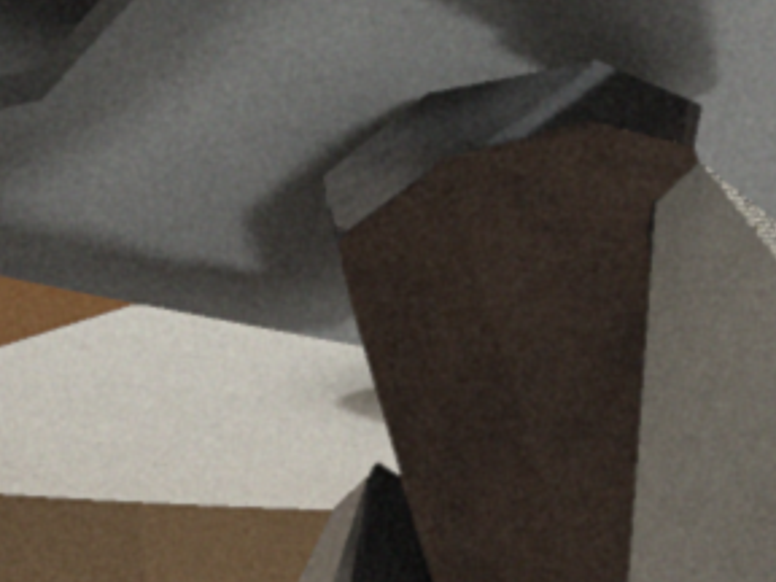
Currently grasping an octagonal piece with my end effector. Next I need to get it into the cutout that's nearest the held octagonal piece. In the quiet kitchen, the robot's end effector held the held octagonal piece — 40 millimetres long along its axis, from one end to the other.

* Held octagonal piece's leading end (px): (512, 214)
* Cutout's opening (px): (515, 181)
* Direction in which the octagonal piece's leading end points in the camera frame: [-0.31, -0.87, 0.38]
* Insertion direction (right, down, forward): [-0.24, -0.85, 0.47]
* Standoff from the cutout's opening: 3.5 mm
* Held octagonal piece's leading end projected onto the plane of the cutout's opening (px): (504, 180)
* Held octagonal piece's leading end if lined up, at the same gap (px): (523, 215)

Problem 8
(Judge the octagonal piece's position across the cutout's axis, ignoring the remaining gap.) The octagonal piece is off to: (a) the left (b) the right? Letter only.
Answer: a

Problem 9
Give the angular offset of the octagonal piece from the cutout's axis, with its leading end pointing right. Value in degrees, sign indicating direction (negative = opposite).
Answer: -4.2

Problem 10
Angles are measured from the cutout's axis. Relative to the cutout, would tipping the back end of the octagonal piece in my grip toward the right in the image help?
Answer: No

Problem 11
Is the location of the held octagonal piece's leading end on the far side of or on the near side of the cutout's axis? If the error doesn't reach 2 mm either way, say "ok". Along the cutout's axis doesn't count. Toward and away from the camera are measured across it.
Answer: ok

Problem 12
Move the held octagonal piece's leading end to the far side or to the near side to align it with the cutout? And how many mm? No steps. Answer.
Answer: Far side, 0.7 mm

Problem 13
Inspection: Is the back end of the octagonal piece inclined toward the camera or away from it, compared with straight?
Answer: The back end is inclined 5.4° away from the camera.

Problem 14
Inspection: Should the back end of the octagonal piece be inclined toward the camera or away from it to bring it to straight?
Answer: The back end should be inclined 5.4° toward the camera.
